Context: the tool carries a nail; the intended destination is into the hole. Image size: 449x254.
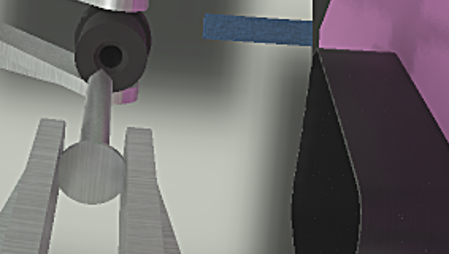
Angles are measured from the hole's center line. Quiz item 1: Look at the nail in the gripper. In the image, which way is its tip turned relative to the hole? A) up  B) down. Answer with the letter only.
A

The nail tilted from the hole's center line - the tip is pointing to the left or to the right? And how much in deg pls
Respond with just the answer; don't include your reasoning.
0°

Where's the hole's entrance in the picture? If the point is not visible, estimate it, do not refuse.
[110, 57]

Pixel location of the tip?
[101, 70]

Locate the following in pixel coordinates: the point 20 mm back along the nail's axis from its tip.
[97, 107]

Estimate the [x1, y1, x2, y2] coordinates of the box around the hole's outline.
[98, 46, 122, 69]

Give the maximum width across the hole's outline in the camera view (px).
24 px

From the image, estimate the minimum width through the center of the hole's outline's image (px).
23 px

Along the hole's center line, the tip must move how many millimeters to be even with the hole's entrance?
Unclear when looking along the axis: roughly 0 to 15 mm. A side view would help.

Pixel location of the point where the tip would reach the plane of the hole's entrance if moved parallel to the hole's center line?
[102, 62]

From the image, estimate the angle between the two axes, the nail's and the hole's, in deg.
6°
